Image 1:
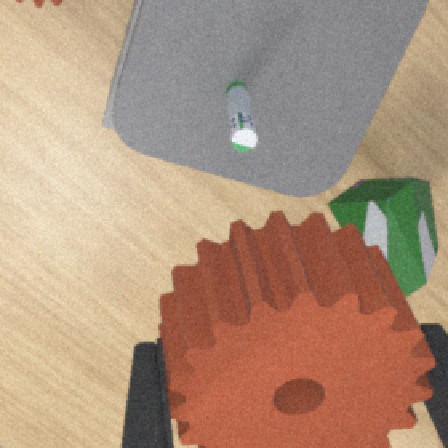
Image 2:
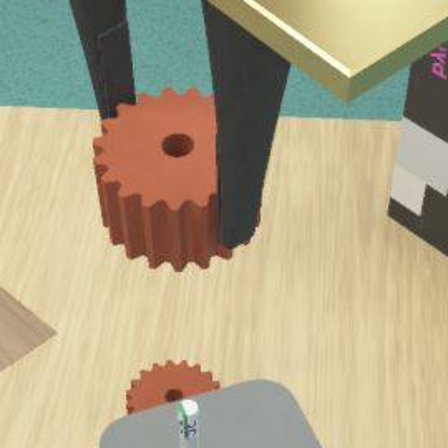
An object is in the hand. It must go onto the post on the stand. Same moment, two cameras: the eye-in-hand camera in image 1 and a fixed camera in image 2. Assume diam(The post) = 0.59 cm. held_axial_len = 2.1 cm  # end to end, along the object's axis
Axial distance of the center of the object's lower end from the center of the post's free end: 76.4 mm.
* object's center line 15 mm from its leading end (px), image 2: (178, 164)
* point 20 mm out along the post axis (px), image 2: (185, 363)

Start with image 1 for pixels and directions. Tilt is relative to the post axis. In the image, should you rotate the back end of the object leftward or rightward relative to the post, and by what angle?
Leftward, 4°

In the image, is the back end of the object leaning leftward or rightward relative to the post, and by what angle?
Rightward, 4°
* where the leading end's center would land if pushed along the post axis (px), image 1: (246, 138)

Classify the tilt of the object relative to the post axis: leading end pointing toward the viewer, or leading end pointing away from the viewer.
toward
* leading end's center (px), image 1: (273, 310)
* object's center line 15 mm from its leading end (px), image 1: (290, 369)
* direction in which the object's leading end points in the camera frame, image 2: [0.05, 0.54, 0.84]
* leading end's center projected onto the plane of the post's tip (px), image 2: (189, 407)
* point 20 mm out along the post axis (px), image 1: (249, 174)
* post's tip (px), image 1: (244, 140)
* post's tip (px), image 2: (187, 407)
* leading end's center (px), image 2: (181, 209)
